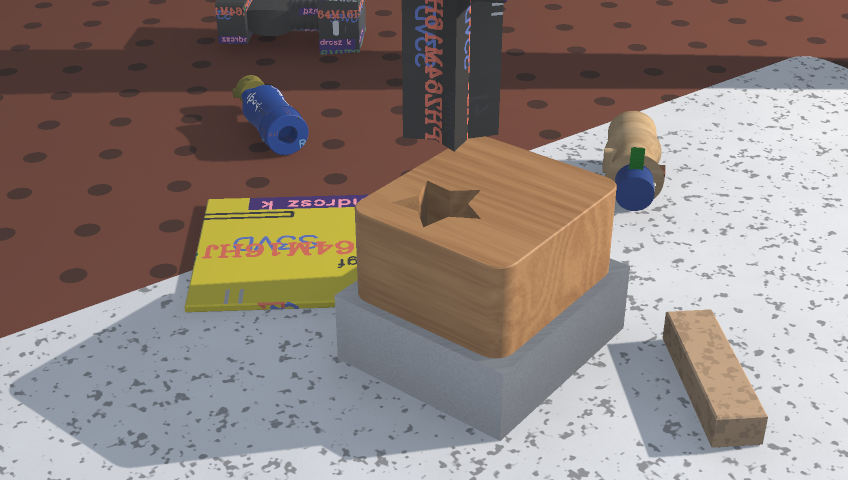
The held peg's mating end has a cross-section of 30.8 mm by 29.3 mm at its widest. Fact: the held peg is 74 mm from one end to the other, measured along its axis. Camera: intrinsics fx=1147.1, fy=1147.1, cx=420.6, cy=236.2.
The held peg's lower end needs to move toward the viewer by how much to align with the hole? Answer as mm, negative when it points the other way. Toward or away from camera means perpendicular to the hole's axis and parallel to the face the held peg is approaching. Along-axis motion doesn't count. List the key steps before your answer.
Lower end at (449, 129), hole at (440, 203)
Gap along the axis ≈ 24.2 mm
Pushed straight in, it lands at (448, 194)
Its miss has a component of 8.6 px away from the viewer
Scale that way ≈ 1.48 px/mm
Offset = 8.6 / 1.48 = 5.8 mm
Answer: 5.8

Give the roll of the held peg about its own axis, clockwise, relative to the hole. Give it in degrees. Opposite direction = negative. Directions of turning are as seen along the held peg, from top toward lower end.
-25

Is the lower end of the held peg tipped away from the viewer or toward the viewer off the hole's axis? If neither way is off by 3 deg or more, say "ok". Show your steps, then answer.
Lower end at (449, 129)
30 mm back along its center line: (450, 42)
If it were straight, that would be at (450, 42)
The difference has a component of 0.2 px away from the viewer
At about 1.21 px/mm, that's 0.2 / 1.21 = 0.2 mm
Its top leans asin(0.2 / 30) = 0° that way
Answer: ok
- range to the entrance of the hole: 38.0 cm
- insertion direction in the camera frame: [0.00, 0.85, 0.52]
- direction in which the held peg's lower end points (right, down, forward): [0.00, 0.86, 0.52]
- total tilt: 0 deg
